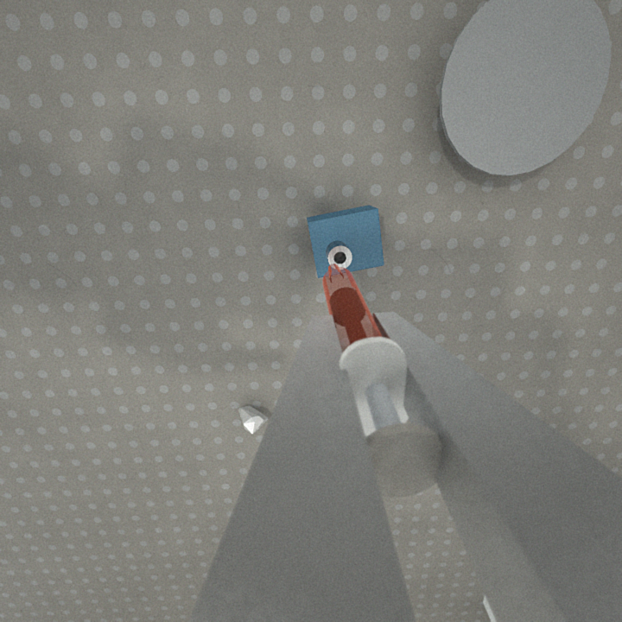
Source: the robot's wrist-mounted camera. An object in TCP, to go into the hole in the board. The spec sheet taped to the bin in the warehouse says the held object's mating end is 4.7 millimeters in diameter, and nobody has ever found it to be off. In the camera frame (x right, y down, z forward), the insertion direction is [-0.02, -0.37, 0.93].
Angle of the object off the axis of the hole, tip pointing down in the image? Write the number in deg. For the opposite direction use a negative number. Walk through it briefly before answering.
Tip at (333, 268)
50 mm back along its center line: (357, 337)
If it were straight, that would be at (355, 327)
The difference has a component of 10.5 px down in the image
At about 4.15 px/mm, that's 10.5 / 4.15 = 2.5 mm
Its tail end leans asin(2.5 / 50) = 3° that way, so its tip points up in the image
So: -3
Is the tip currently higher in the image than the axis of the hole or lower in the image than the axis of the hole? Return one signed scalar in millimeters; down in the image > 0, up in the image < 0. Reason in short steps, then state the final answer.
Tip at (333, 268), hole at (340, 257)
Gap along the axis ≈ 16.4 mm
Pushed straight in, it lands at (329, 258)
Its miss has a component of 0.3 px down in the image
Scale that way ≈ 2.47 px/mm
Offset = 0.3 / 2.47 = 0.1 mm
So: +0.1
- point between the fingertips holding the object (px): (352, 323)
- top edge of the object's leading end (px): (333, 263)
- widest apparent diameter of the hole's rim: 13 px
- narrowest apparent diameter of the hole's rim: 12 px
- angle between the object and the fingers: 3°
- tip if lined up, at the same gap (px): (345, 268)
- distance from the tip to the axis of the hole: 4.3 mm
